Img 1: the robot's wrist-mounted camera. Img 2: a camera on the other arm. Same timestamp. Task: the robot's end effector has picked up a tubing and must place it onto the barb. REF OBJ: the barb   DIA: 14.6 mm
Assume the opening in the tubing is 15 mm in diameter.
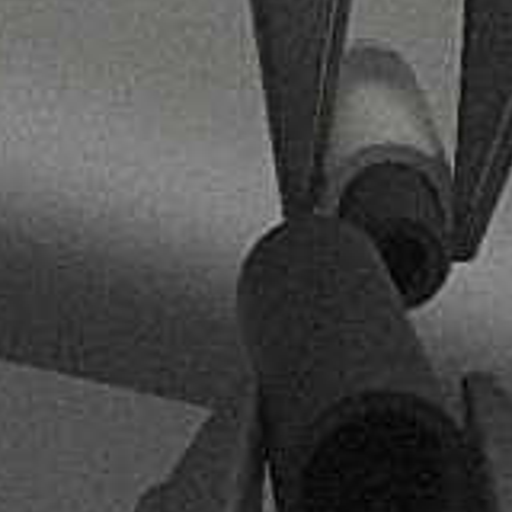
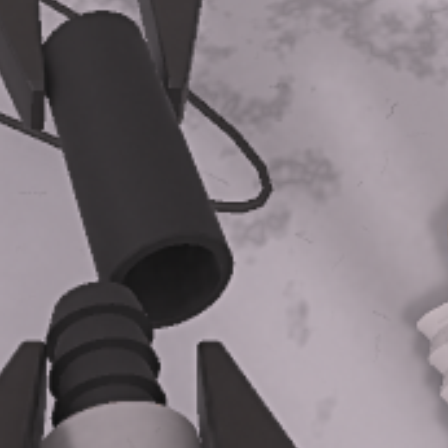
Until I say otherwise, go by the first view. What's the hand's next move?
Tilt the tubing's back end 6° to the left and 2° toward the viewer, pivoting on its leading end. Move the tubing 11.4 mm to the right. Then push it straight on.
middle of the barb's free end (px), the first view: [400, 264]
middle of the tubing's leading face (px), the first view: [312, 292]
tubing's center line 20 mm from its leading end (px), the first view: [335, 364]
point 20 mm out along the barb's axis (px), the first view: [414, 326]
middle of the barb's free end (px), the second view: [95, 309]
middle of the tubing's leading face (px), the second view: [170, 283]
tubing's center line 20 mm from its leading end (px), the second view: [133, 174]
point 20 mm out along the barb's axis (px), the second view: [78, 190]
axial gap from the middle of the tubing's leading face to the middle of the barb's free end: 4.3 mm
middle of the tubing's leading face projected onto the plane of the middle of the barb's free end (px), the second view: [176, 310]
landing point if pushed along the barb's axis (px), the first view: [311, 279]
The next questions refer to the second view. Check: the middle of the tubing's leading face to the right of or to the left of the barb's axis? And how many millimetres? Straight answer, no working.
10.8 mm right
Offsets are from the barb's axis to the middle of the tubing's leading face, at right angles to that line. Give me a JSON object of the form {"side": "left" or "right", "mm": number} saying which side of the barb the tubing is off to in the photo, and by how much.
{"side": "right", "mm": 10.8}
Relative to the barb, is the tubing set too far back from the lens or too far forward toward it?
Too far back from the lens, 3.6 mm.
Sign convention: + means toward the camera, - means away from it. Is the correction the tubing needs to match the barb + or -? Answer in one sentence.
The correction is +.
